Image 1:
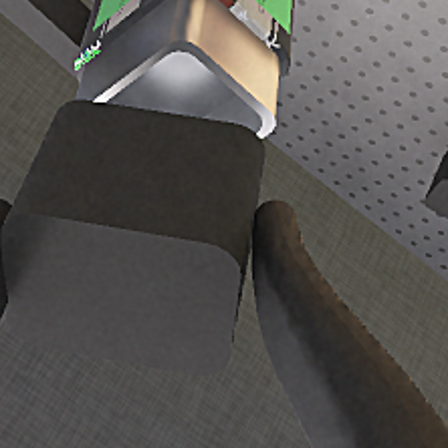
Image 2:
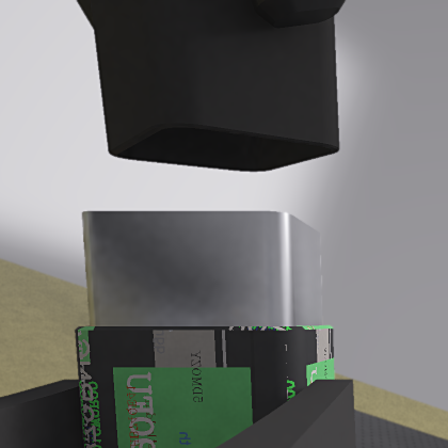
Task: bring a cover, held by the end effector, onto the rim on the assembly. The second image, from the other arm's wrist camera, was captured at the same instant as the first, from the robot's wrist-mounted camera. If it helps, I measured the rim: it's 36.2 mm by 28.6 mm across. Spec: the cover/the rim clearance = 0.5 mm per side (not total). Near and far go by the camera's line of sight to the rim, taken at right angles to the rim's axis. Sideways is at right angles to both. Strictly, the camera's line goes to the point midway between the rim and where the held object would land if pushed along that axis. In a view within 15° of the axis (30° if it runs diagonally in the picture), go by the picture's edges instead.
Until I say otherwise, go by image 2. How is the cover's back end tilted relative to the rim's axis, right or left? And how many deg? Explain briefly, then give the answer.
Leading end at (222, 153)
20 mm back along its center line: (213, 37)
If it were straight, that would be at (217, 42)
The difference has a component of 4.3 px left
At about 5.91 px/mm, that's 4.3 / 5.91 = 0.7 mm
Its back end leans asin(0.7 / 20) = 2° that way, so its leading end points right
So: 2° left
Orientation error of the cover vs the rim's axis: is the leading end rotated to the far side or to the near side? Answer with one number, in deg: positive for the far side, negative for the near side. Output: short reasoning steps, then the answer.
Leading end at (222, 153)
20 mm back along its center line: (213, 37)
If it were straight, that would be at (217, 42)
The difference has a component of 4.2 px to the near side
At about 2.4 px/mm, that's 4.2 / 2.4 = 1.8 mm
Its back end leans asin(1.8 / 20) = 5° that way, so its leading end points to the far side
So: 5
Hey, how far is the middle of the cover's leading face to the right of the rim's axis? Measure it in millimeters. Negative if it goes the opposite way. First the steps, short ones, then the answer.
Leading end at (222, 153), rim at (213, 224)
Gap along the axis ≈ 13.4 mm
Pushed straight on, it lands at (225, 225)
Its miss has a component of 12.8 px right
Scale that way ≈ 5.61 px/mm
Offset = 12.8 / 5.61 = 2.3 mm
So: 2.3
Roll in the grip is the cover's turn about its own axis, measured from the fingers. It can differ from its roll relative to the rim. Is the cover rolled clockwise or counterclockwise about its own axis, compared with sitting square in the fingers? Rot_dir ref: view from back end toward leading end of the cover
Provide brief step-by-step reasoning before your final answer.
Across its leading end, its midline runs from (128, 141) to (300, 163)
Square in the fingers, that would run from (129, 140) to (298, 163)
So it's rolled about 4° clockwise
So: clockwise
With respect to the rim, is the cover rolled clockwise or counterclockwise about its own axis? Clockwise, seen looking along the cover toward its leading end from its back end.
clockwise
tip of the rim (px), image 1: (169, 125)
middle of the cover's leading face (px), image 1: (156, 178)
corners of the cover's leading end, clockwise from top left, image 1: (54, 93), (269, 127), (250, 256), (57, 223)
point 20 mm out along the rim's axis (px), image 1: (156, 194)
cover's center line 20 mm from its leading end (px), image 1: (134, 247)
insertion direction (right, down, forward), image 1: [0.12, -0.69, 0.71]
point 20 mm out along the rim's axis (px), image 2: (208, 115)
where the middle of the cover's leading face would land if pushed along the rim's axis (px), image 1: (165, 133)
